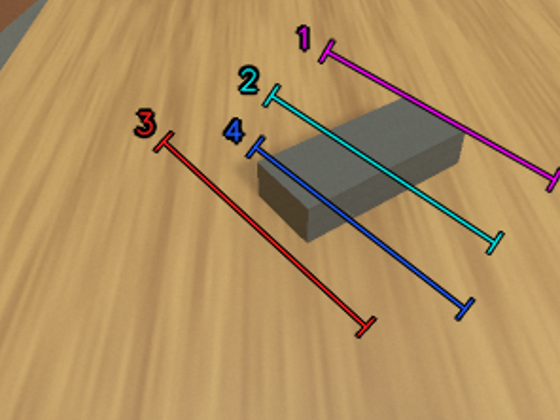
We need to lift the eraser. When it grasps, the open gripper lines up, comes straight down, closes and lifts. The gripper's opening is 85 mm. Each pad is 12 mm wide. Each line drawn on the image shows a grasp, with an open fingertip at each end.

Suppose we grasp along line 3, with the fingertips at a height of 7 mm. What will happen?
The fingers miss it, and close on air.
